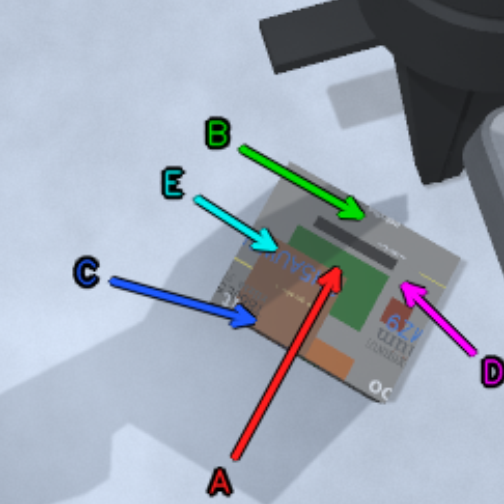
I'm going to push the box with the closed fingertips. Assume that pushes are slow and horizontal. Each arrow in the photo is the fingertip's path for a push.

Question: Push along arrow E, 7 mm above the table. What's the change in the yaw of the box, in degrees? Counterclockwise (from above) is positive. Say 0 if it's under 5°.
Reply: 0

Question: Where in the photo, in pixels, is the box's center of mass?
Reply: (331, 282)

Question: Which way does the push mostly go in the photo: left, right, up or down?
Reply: right

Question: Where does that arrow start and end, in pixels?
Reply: From (197, 199) to (273, 247)
